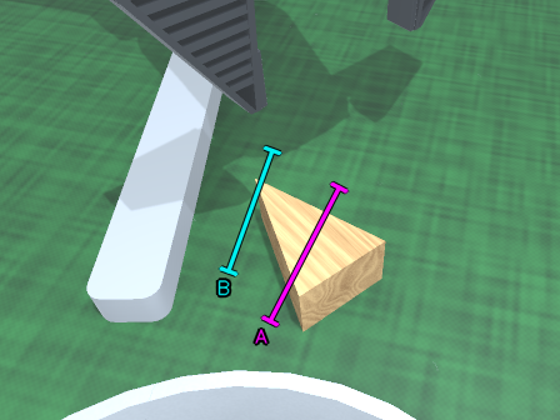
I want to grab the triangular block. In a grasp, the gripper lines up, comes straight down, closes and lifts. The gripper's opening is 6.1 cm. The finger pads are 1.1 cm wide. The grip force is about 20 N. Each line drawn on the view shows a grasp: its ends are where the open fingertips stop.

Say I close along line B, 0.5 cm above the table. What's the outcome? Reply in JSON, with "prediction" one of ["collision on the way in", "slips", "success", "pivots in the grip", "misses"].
{"prediction": "slips"}
